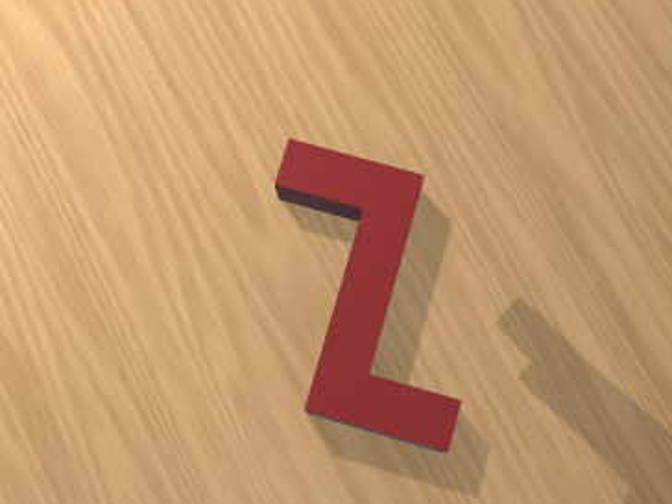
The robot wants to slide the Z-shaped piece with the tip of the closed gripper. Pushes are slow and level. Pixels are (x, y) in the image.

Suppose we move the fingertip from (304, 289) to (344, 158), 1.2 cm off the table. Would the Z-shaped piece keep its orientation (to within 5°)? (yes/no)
no
